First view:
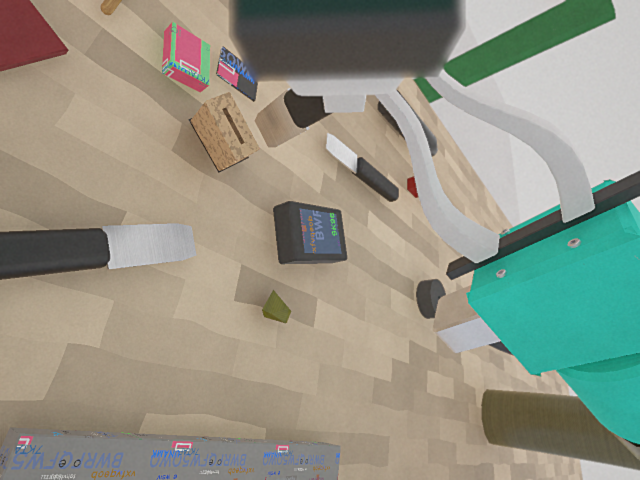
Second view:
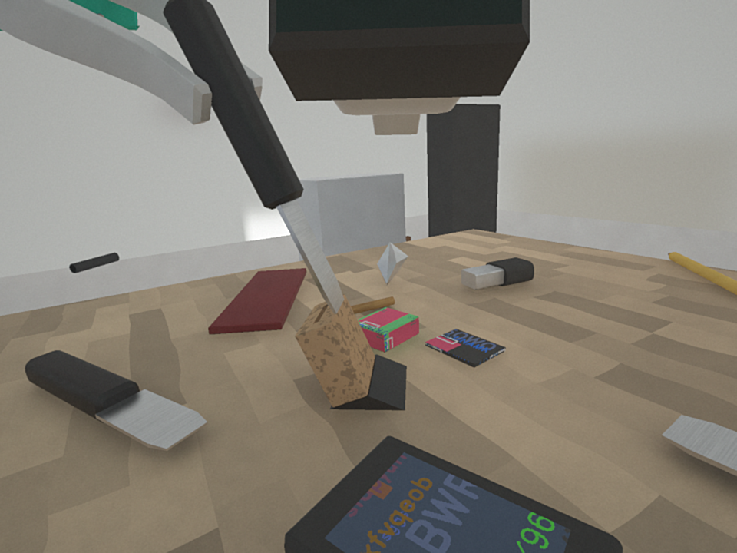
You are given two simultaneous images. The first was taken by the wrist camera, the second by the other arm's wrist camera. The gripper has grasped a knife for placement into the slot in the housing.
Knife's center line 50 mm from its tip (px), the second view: [278, 186]
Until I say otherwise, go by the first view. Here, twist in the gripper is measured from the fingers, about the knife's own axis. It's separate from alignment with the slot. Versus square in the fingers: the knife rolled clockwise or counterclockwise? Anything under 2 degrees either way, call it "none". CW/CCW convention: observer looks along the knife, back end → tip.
Counterclockwise
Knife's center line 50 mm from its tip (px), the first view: [305, 104]
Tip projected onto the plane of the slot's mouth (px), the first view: [260, 135]
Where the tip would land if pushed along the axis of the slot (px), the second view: [342, 312]
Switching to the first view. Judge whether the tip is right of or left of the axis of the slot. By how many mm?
Right, 15.3 mm
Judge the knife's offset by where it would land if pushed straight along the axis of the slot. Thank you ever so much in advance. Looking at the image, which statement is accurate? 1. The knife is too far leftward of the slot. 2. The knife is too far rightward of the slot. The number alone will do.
2
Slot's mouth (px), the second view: [321, 313]
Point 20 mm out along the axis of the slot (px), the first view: [246, 114]
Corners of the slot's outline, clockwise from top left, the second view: [324, 305], [329, 303], [318, 321], [312, 323]
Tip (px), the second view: [339, 306]
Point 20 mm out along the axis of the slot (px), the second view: [299, 270]
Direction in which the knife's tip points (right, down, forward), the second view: [0.42, 0.88, 0.21]
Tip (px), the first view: [262, 134]
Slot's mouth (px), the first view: [233, 126]
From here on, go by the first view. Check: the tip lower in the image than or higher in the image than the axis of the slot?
Lower
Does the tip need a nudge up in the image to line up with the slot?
Yes
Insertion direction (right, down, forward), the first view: [-0.53, 0.01, 0.85]
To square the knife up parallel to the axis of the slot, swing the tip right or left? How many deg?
Left, 1 degree
